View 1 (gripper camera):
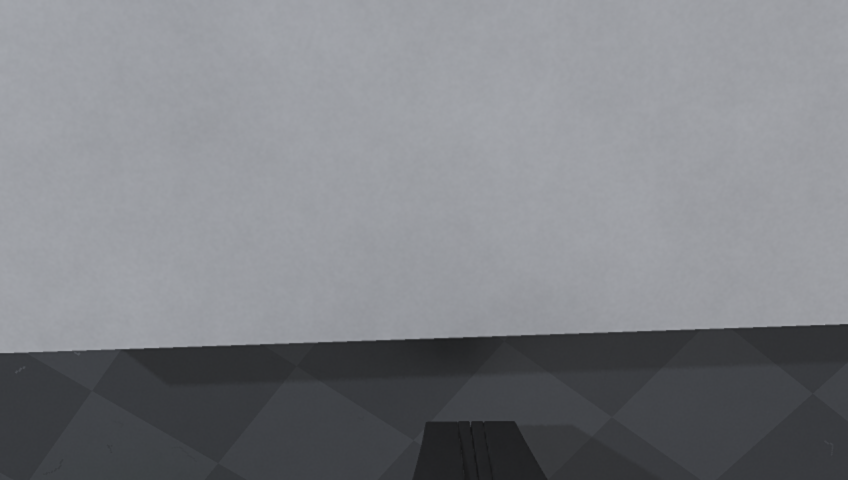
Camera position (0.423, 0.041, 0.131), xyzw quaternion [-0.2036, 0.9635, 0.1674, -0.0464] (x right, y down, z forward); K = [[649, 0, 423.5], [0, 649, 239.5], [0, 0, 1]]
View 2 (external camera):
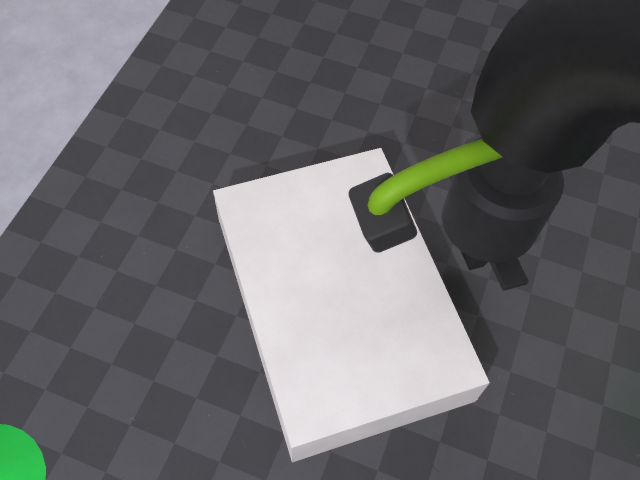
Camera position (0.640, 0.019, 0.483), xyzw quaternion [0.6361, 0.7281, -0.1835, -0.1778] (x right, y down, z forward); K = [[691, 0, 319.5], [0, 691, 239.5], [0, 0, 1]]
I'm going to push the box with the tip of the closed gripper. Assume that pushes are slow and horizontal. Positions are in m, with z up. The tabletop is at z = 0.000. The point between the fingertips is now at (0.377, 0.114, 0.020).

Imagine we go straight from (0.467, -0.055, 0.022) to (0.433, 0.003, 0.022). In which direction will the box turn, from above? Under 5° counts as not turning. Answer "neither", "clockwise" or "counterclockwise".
neither
